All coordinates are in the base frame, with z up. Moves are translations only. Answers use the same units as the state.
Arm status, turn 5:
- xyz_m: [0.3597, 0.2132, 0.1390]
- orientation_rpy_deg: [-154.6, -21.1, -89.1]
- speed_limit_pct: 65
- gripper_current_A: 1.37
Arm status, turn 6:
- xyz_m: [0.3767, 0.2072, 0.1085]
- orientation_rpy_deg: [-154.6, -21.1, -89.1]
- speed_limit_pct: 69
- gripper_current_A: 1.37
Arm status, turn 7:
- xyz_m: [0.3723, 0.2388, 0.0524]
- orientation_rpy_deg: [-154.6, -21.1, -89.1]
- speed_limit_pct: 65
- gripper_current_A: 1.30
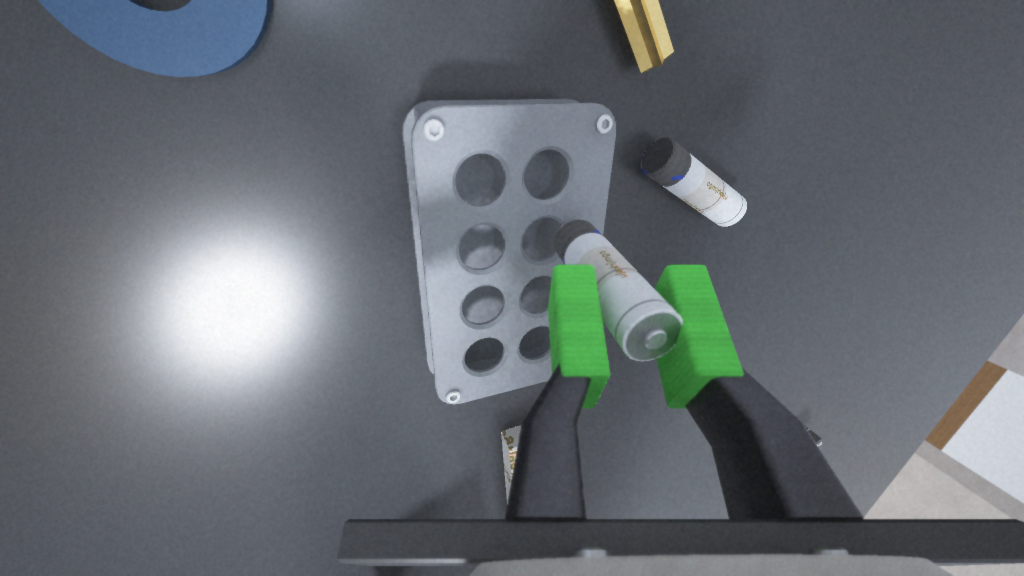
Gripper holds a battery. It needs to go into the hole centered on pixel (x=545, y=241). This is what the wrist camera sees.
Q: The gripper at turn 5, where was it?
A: [0.3597, 0.2132, 0.1390]

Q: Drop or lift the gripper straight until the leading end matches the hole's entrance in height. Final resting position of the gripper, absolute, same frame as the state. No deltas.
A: [0.3723, 0.2388, 0.0479]

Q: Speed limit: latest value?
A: 65%

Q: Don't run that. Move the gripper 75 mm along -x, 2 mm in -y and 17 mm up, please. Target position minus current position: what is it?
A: [-0.0750, -0.0020, 0.0170]
